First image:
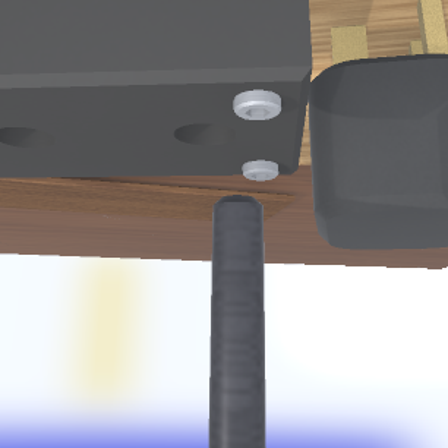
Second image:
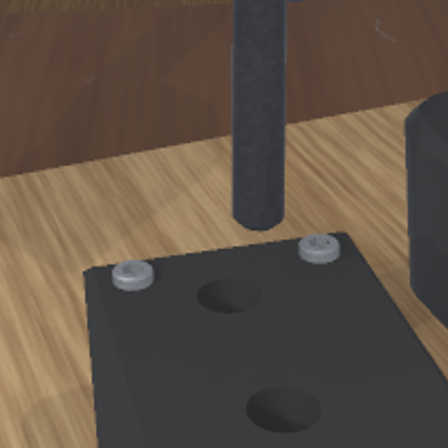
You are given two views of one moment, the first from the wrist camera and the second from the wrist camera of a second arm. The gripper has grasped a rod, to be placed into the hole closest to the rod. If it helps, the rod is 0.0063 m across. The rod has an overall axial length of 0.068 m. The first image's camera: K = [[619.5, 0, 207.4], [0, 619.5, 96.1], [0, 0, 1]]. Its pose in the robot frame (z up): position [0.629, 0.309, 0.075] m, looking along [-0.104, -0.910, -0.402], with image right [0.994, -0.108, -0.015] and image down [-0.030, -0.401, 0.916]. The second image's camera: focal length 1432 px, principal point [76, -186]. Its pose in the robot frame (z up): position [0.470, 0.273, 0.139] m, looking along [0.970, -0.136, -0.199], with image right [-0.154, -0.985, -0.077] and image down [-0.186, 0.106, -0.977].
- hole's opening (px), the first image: [205, 134]
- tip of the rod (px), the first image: [238, 198]
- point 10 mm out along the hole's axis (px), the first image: [204, 216]
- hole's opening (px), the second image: [230, 295]
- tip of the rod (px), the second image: [257, 222]
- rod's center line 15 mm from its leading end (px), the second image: [258, 105]
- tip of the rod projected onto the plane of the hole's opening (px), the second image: [260, 273]
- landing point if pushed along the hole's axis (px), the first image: [237, 147]

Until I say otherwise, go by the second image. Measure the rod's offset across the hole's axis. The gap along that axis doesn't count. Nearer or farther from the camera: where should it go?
nearer

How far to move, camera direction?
4.7 mm toward the camera.

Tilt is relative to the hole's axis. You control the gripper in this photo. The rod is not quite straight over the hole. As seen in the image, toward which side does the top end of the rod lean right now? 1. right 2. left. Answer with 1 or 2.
1

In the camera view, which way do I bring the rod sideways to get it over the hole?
To the left

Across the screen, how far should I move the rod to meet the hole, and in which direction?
3.8 mm to the left

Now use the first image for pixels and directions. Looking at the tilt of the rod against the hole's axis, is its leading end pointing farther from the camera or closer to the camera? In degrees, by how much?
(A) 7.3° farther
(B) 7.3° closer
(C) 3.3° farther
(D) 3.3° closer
D
